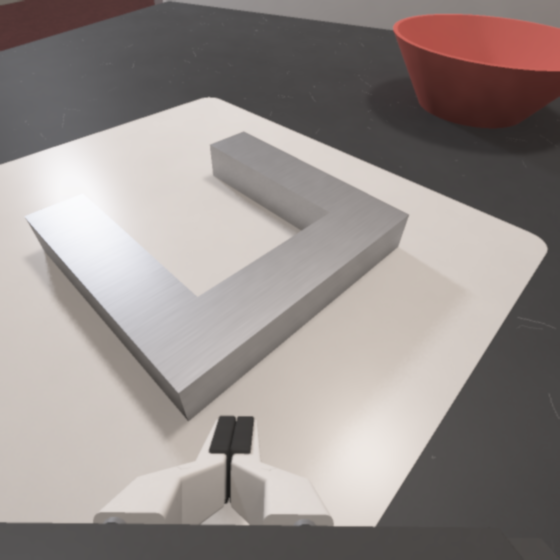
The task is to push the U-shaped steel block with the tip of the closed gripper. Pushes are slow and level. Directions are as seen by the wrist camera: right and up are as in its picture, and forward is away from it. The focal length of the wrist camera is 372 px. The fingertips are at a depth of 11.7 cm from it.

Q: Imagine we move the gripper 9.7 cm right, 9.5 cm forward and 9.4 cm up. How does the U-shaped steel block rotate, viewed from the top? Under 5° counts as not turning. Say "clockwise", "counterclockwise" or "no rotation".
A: no rotation
